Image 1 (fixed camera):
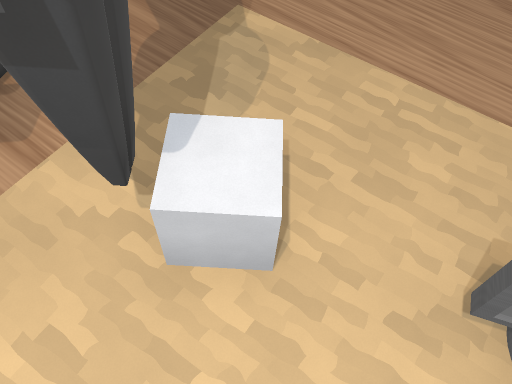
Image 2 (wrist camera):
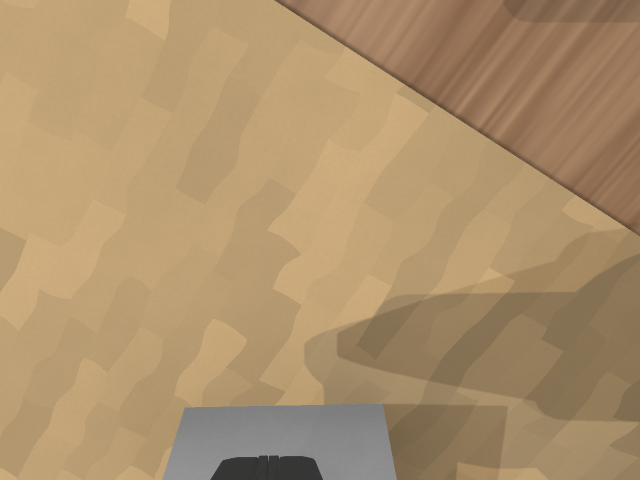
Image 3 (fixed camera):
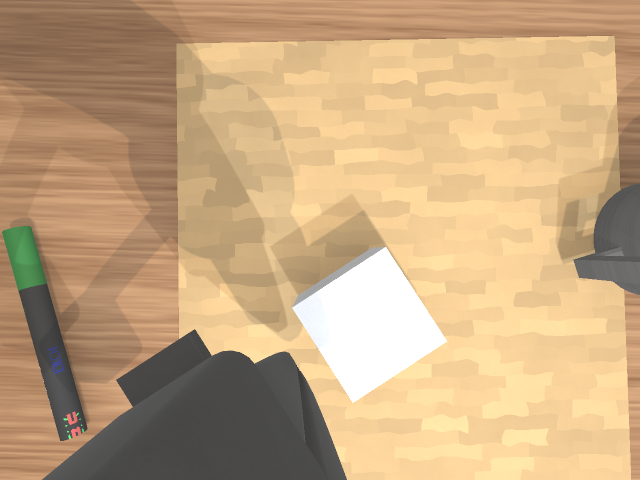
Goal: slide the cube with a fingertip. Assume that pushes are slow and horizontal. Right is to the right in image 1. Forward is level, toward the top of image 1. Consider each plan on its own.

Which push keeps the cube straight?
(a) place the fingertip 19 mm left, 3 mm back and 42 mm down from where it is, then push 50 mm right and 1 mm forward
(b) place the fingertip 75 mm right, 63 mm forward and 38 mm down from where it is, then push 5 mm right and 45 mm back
(a)

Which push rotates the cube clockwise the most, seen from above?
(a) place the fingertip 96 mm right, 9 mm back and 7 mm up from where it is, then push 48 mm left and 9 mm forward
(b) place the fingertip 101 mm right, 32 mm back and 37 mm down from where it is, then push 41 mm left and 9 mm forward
(b)

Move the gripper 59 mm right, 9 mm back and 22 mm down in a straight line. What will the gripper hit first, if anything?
The cube
